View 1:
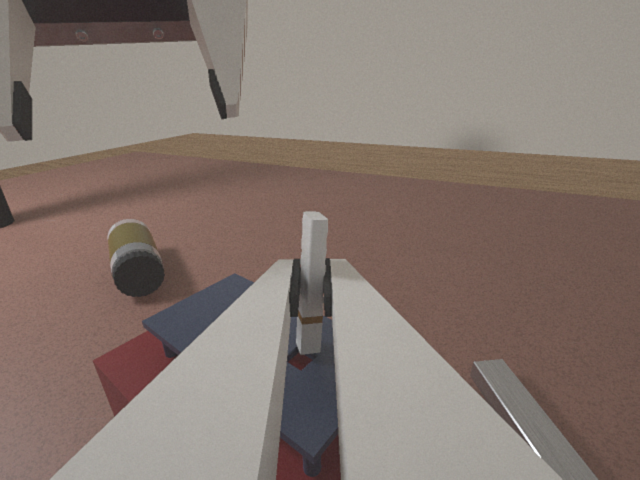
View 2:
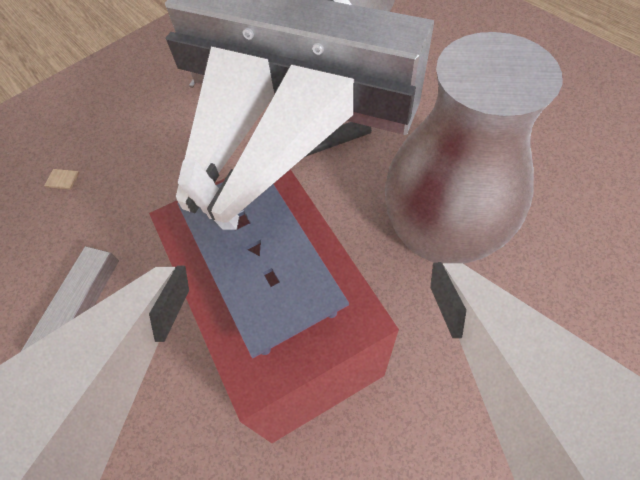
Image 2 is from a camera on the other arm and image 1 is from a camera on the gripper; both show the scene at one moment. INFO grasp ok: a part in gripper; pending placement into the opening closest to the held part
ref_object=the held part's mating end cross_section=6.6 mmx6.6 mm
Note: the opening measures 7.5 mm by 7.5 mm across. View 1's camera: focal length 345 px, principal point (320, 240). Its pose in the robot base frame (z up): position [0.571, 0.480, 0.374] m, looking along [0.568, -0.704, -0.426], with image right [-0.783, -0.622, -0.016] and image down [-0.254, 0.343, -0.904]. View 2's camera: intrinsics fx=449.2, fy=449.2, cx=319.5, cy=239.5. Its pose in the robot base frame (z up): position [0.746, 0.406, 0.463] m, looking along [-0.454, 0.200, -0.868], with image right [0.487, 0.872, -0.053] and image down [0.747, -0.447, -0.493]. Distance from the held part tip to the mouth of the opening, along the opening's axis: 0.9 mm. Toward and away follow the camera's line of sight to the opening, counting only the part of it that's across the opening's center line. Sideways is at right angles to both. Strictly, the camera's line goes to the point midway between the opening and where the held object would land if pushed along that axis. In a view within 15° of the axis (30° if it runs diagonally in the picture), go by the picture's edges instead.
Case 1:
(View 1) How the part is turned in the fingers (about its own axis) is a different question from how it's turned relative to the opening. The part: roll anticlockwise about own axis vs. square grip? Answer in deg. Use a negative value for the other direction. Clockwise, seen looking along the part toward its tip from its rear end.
15.7
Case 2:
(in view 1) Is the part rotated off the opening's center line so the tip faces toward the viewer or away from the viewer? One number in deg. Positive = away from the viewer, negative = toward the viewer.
-8.5
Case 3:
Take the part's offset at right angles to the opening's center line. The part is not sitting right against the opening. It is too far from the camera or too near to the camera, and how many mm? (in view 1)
Too far from the camera, by 3 mm.
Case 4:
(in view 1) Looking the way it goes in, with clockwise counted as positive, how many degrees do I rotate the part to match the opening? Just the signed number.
-35.7
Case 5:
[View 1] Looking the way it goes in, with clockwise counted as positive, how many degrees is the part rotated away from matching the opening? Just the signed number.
+35.7
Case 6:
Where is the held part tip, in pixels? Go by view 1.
(308, 347)
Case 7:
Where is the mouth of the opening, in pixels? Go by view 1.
(300, 357)
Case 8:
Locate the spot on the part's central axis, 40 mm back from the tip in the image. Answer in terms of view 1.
(314, 229)
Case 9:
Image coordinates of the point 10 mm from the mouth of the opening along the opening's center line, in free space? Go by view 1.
(298, 332)
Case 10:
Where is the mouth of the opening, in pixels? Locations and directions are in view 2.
(239, 220)
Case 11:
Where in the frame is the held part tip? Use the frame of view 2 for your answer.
(230, 223)
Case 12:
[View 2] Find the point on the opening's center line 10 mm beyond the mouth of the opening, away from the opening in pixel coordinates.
(234, 207)
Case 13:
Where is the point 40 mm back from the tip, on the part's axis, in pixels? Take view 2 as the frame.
(192, 177)
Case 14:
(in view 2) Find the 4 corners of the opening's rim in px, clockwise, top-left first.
(228, 217), (243, 210), (250, 222), (235, 230)
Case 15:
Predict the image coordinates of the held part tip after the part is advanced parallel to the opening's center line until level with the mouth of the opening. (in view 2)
(231, 224)
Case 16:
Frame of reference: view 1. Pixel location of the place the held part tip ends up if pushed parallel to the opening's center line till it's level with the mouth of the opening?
(308, 350)
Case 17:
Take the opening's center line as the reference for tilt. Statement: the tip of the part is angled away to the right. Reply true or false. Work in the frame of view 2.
true
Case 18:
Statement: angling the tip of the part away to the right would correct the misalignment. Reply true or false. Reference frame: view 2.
false
